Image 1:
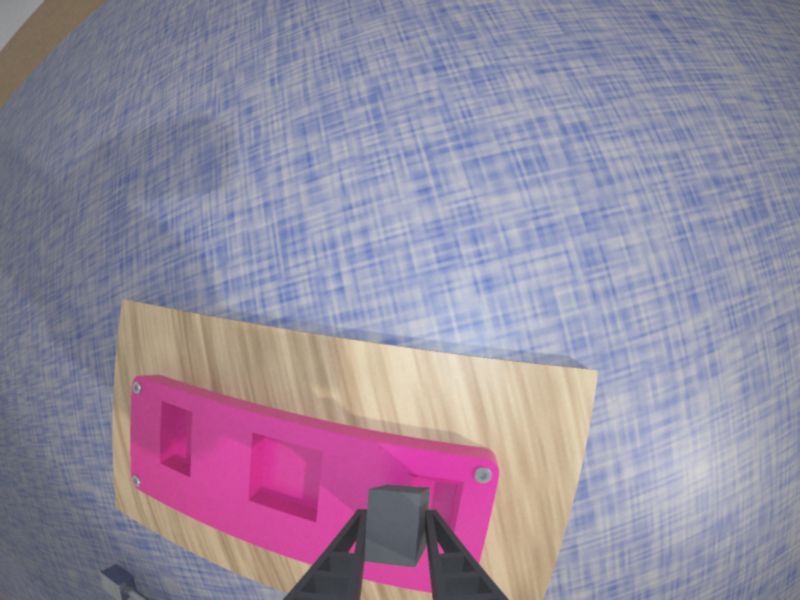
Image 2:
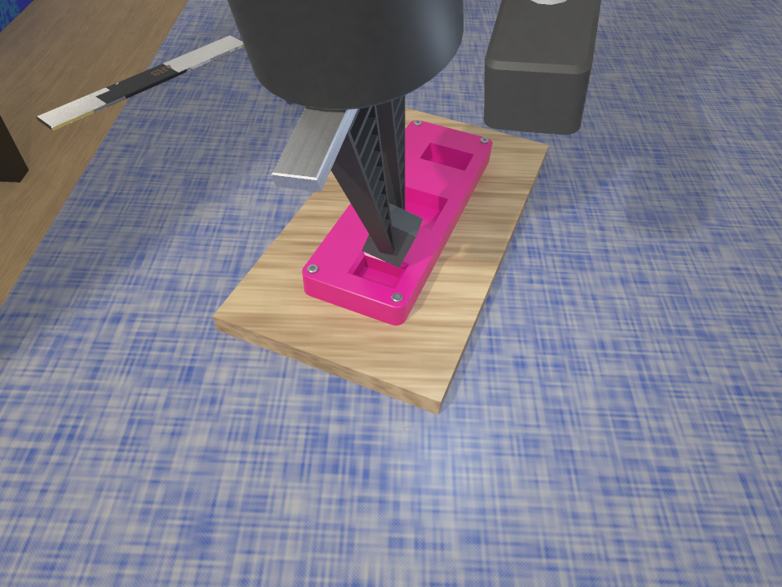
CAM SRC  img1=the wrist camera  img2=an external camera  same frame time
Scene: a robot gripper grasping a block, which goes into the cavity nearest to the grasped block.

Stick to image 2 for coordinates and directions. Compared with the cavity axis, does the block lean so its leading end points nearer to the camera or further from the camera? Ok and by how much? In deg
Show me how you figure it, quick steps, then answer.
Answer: Leading end at x=384, y=250
20 mm back along its center line: x=397, y=224
If it were straight, that would be at x=385, y=220
The difference has a component of 1.7 px nearer to the camera
At about 1.39 px/mm, that's 1.7 / 1.39 = 1.2 mm
Its back end leans asin(1.2 / 20) = 3° that way, so its leading end points further from the camera
Final answer: 3 degrees further

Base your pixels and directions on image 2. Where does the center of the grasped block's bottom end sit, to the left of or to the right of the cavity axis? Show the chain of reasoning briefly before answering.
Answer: Leading end at x=384, y=250, cavity at x=378, y=268
Gap along the axis ≈ 6.8 mm
Pushed straight in, it lands at x=383, y=260
Its miss has a component of 5.0 px to the right
Scale that way ≈ 1.95 px/mm
Offset = 5.0 / 1.95 = 2.6 mm
Final answer: Right

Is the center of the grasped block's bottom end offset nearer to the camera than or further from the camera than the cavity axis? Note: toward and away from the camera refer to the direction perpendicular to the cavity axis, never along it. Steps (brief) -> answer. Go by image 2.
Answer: Image 2: leading end at x=384, y=250, cavity at x=378, y=268
Image 1: leading end at x=406, y=516, cavity at x=429, y=511
Let g be the gap along the axis, d the offset away from image 2's camera, and s the offset to the right in image 2
s ≈ 2.6 mm
In image 2 it looks 9.0 mm out along the axis: 0.7 g + 0.72 d = 9.0
In image 1 it looks -6.5 mm across the axis (right is positive): -0.9 d - 0.44 s = -6.5
Solving: g = 6.7 mm, d = 6.0 mm
Final answer: Further

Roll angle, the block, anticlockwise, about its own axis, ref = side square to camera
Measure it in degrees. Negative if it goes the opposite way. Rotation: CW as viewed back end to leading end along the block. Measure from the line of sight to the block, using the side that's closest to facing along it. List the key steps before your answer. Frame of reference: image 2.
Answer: Across its leading end, its midline runs from x=365, y=242 to x=402, y=259
Square to the camera, that would run from x=365, y=241 to x=402, y=259
So it's rolled about 2° anticlockwise
Final answer: 2

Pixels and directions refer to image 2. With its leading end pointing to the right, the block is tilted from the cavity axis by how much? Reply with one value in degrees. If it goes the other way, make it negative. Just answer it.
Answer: -17

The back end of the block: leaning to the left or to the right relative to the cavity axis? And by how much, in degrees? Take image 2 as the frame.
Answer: 17 degrees right

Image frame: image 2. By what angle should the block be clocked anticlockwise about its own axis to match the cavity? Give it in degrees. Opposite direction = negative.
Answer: -7

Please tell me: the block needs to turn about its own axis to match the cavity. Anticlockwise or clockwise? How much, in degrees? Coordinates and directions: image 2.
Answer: 7 degrees clockwise
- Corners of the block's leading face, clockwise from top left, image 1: x=387, y=484, x=430, y=487, x=426, y=548, x=383, y=544
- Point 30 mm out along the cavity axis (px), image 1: x=416, y=556
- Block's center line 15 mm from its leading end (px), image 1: x=398, y=523
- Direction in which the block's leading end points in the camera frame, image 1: [0.18, 0.40, 0.90]
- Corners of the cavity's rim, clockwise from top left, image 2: x=364, y=252, x=404, y=265, x=392, y=285, x=352, y=271
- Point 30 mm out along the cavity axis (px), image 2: x=379, y=223
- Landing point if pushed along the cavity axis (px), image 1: x=410, y=508

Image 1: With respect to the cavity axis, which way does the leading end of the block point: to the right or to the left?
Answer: Right
